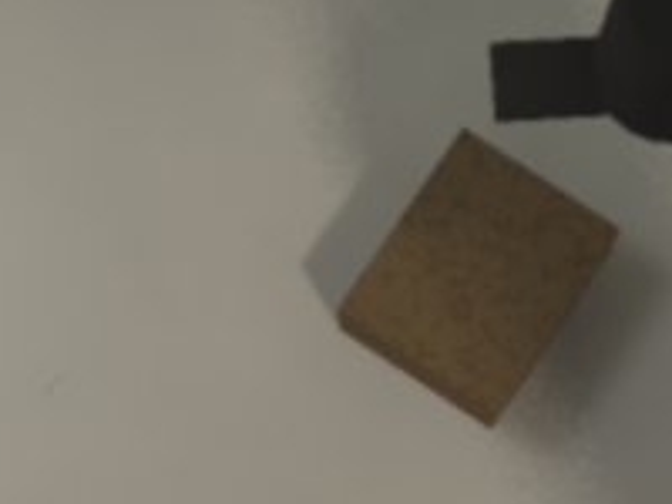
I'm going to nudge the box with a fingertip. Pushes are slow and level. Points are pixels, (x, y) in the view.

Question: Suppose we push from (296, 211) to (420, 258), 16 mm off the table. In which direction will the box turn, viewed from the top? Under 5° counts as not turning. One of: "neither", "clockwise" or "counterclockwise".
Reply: neither
